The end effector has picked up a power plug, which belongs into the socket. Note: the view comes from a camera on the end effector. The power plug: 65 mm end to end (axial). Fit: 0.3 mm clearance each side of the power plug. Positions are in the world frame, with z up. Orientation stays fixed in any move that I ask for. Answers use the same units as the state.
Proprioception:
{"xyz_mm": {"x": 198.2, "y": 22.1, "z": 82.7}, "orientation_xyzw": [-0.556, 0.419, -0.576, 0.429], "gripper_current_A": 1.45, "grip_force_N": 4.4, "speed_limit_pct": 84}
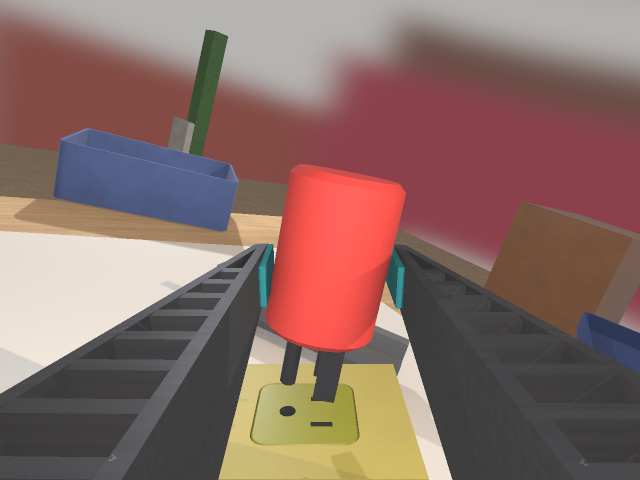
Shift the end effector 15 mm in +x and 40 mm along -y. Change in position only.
{"x": 15.0, "y": -40.0, "z": 0.0}
